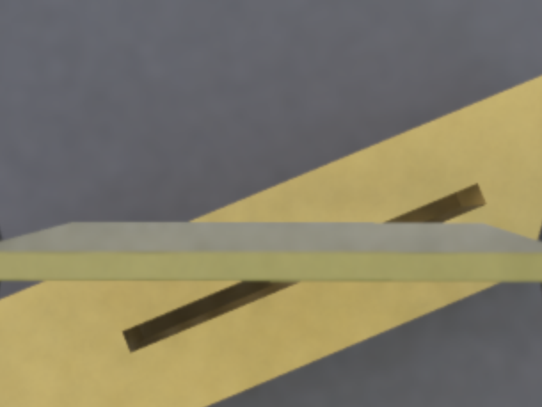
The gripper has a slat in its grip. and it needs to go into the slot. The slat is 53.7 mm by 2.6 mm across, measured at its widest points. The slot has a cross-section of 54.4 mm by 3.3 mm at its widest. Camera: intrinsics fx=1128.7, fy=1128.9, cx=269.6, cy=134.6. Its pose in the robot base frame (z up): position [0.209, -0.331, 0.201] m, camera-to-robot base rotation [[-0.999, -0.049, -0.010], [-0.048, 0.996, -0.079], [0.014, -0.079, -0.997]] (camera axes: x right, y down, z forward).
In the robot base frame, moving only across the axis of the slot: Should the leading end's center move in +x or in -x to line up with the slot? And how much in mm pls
4.6 mm -x
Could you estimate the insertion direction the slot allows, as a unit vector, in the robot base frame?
[0.00, 0.00, -1.00]
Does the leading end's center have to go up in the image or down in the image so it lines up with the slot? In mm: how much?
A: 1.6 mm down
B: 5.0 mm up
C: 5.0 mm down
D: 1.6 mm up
C
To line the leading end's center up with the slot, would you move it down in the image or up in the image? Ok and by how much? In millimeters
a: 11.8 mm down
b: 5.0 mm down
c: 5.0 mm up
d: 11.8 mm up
b
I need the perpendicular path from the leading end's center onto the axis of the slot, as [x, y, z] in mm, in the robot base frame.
[-4.6, 4.8, 0.0]
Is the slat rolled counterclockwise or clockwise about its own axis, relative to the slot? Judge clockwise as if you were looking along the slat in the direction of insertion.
clockwise
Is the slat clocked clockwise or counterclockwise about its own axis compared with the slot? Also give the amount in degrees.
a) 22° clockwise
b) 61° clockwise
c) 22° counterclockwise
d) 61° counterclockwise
a
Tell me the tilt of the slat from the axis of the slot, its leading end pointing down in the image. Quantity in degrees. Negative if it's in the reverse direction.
-3
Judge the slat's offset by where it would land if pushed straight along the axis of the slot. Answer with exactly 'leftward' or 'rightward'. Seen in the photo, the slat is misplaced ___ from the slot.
leftward
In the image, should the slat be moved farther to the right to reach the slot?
Yes
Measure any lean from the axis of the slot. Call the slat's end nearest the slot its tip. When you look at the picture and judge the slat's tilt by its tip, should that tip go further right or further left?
The tip should go further left.
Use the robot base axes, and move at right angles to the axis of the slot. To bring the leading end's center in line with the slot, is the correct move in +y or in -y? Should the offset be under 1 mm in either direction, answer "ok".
+y
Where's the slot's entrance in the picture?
(305, 267)
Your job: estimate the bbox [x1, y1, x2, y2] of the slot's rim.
[121, 182, 486, 353]
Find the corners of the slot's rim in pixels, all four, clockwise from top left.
(121, 331), (477, 182), (486, 204), (130, 353)
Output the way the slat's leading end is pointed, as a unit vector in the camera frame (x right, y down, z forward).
[0.02, 0.03, 1.00]
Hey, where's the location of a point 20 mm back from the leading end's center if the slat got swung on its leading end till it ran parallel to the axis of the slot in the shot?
(279, 233)
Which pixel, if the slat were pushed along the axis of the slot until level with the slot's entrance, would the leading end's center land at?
(274, 231)
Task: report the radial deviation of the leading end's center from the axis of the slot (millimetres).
6.6
